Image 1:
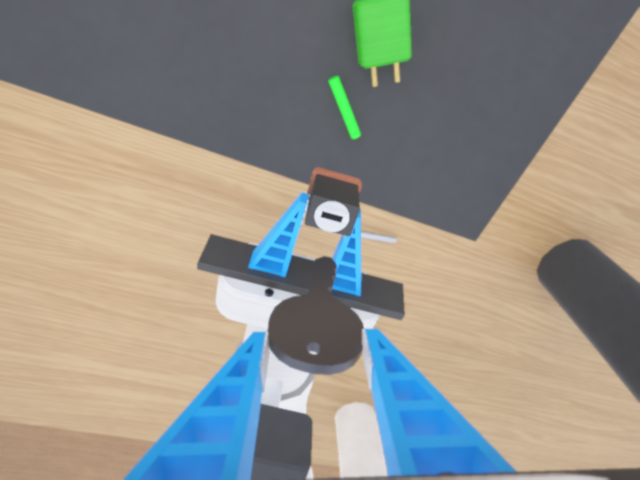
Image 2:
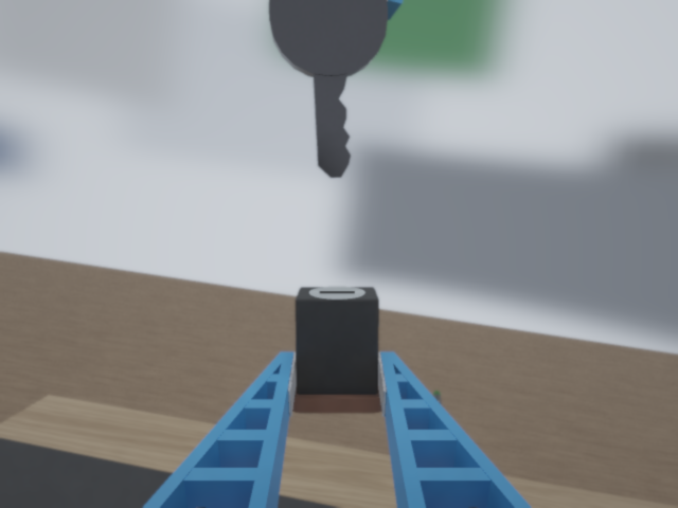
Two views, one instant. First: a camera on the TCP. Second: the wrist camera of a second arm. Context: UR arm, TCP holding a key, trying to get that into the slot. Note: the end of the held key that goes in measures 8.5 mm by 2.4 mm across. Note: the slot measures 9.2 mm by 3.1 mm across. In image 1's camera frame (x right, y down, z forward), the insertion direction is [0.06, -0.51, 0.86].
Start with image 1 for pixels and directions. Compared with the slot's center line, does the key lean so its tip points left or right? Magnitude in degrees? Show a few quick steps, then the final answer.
Tip at (327, 259)
50 mm back along its center line: (310, 366)
If it were straight, that would be at (319, 367)
The difference has a component of 8.9 px left
At about 3.93 px/mm, that's 8.9 / 3.93 = 2.3 mm
Its back end leans asin(2.3 / 50) = 3° that way, so its tip points right
So: 3 degrees right
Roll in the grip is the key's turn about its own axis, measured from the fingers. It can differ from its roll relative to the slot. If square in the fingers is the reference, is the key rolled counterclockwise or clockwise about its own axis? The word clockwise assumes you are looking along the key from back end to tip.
Clockwise
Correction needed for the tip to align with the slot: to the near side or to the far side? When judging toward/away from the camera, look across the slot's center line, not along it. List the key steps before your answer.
Image 1: tip at (327, 259), slot at (331, 216)
Image 2: tip at (335, 177), slot at (337, 292)
Let g be the gap along the axis, d the offset away from image 1's camera, and s the offset to the right in image 1
s ≈ -0.9 mm
In image 1 it looks 15.4 mm out along the axis: 0.46 g + 0.89 d = 15.4
In image 2 it looks 27.9 mm out along the axis: 0.97 g - 0.22 d + 0.05 s = 27.9
Solving: g = 29.3 mm, d = 2.2 mm
So: Near side
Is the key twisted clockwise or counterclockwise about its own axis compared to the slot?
Counterclockwise
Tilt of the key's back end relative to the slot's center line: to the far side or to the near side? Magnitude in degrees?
0 degrees
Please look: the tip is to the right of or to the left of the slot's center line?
Left
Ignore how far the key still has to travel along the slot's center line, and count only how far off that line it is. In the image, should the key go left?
No
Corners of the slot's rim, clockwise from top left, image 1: (322, 210), (343, 216), (341, 222), (320, 217)
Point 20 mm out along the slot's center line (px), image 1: (330, 241)
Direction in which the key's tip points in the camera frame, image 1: [0.10, -0.50, 0.86]
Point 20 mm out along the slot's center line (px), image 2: (337, 215)
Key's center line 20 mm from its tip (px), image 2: (331, 92)
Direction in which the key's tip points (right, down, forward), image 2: [0.05, 0.99, 0.14]
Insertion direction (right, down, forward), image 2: [0.00, 0.99, 0.14]
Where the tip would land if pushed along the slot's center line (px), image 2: (335, 294)
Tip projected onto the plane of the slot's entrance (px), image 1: (329, 221)
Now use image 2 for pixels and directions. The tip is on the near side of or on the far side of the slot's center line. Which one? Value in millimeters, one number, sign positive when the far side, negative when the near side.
-2.3
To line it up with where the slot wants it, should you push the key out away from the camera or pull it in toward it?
Push out
